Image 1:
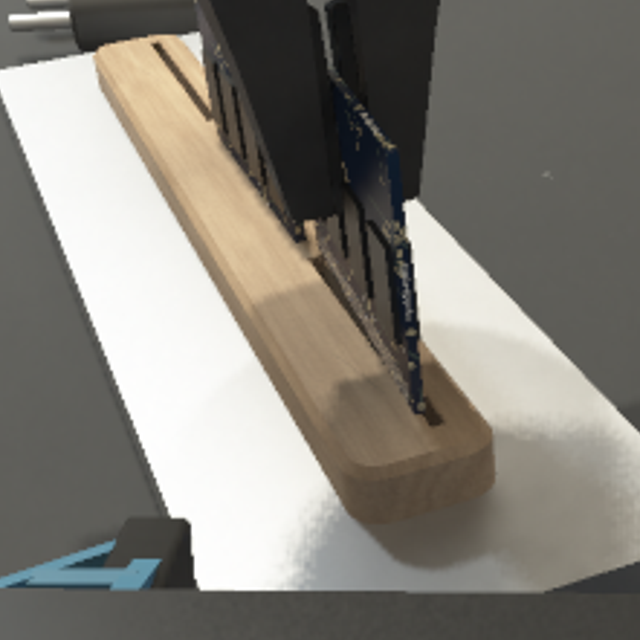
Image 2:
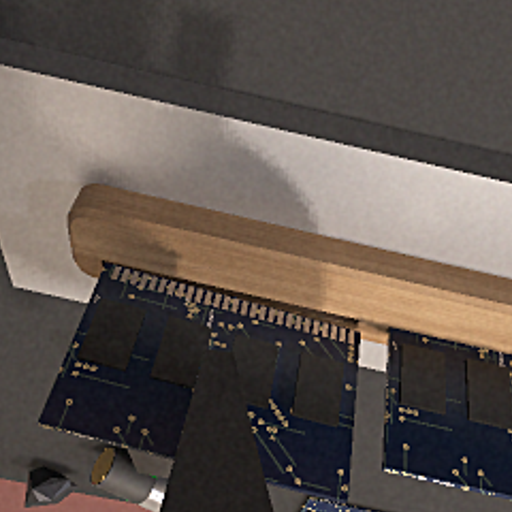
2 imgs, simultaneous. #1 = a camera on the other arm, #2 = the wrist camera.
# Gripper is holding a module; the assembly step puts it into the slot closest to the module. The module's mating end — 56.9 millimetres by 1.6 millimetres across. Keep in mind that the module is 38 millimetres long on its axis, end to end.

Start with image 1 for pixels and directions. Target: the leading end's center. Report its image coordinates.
(365, 320)
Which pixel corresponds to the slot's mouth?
(369, 332)
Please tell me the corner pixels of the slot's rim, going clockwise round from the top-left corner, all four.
(309, 259), (320, 256), (443, 420), (430, 424)
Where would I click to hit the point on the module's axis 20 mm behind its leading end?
(350, 199)
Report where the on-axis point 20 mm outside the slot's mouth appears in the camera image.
(354, 211)
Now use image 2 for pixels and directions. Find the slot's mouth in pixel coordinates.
(229, 293)
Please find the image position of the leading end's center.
(234, 299)
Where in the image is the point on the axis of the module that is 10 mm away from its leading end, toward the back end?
(225, 336)
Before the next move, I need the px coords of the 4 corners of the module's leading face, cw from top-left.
(109, 262), (357, 330), (354, 334), (109, 267)
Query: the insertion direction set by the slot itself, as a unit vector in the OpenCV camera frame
[0.18, -0.81, 0.56]
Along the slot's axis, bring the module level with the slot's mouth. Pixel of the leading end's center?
(235, 294)
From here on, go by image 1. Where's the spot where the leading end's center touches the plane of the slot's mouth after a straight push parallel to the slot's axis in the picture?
(366, 328)
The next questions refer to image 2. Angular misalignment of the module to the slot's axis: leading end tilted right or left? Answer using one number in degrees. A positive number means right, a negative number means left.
0
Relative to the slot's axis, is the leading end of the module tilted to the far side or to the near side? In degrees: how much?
0°
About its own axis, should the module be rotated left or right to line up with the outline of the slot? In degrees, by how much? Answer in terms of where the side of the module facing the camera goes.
4° left
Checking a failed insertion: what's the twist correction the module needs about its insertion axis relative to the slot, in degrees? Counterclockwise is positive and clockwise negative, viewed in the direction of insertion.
4°
